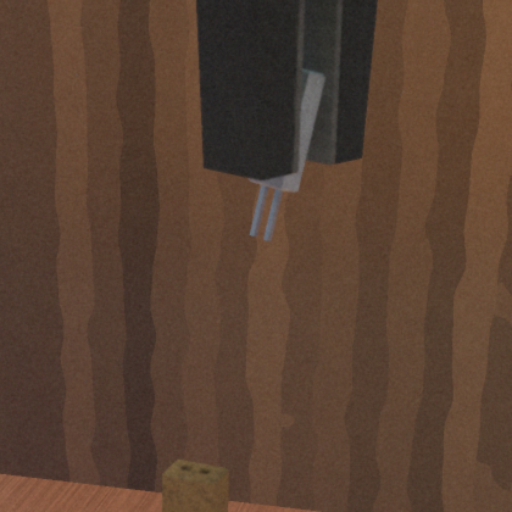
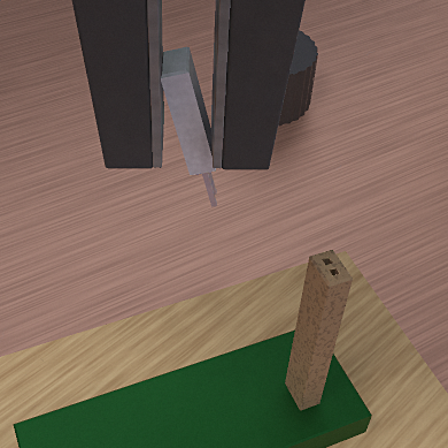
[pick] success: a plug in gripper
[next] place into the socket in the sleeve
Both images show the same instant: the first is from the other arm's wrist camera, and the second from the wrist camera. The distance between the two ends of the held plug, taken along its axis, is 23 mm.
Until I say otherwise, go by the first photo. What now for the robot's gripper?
Swing the plug's back end 12 deg to the left and 8 deg nearer to the camera, pivoting on its lower end. Twist it 22 deg anticlockwise, as seen from its back end. Move the plug 8.1 mm to the left and 21.8 mm nearer to the camera. Then push it straight in.
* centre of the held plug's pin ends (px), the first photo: [260, 238]
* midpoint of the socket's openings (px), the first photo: [195, 469]
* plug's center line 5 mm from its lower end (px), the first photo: [268, 201]
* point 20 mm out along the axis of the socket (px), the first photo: [196, 320]
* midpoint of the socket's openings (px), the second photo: [331, 266]
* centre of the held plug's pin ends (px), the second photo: [214, 199]
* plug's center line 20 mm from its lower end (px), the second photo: [180, 79]
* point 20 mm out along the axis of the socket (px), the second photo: [350, 182]
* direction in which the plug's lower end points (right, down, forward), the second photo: [0.22, 0.72, 0.65]
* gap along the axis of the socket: 24.7 mm
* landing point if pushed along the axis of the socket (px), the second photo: [209, 305]
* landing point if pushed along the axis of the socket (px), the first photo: [256, 406]
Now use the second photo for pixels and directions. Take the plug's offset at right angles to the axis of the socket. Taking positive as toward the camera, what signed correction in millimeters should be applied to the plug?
-12.6 mm
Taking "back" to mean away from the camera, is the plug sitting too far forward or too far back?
too far forward
